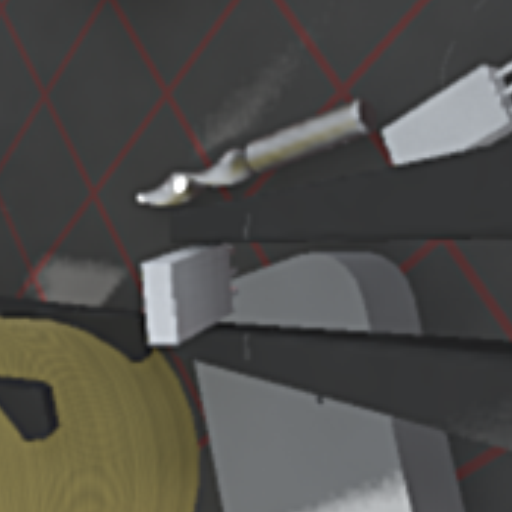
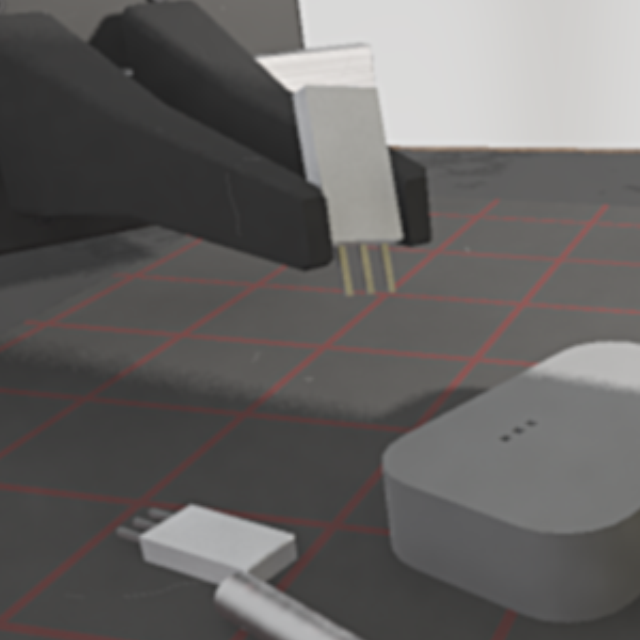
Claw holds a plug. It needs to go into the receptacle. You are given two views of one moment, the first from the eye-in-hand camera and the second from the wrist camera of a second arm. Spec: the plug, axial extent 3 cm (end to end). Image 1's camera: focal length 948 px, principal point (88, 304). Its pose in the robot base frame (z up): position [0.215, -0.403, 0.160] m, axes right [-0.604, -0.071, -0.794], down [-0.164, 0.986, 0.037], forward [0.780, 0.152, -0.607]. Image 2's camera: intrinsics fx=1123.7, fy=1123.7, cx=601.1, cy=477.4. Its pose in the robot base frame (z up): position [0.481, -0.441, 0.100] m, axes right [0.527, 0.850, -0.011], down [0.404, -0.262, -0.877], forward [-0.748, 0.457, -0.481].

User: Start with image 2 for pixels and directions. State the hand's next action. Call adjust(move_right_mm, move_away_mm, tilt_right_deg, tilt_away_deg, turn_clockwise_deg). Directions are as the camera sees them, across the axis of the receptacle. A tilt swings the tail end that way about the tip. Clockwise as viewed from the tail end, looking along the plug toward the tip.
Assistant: adjust(21.7, 6.4, 5, -24, -16)
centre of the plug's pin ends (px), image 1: (234, 270)
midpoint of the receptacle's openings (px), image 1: (315, 382)
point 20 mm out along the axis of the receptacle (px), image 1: (242, 391)
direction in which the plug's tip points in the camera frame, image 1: [0.48, -0.19, 0.86]
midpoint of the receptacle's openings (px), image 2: (518, 430)
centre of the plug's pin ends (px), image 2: (370, 294)
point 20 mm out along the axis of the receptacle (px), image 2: (513, 318)
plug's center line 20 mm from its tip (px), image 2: (347, 159)
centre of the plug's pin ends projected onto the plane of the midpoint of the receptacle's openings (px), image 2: (388, 457)
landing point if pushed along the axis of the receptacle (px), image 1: (339, 268)
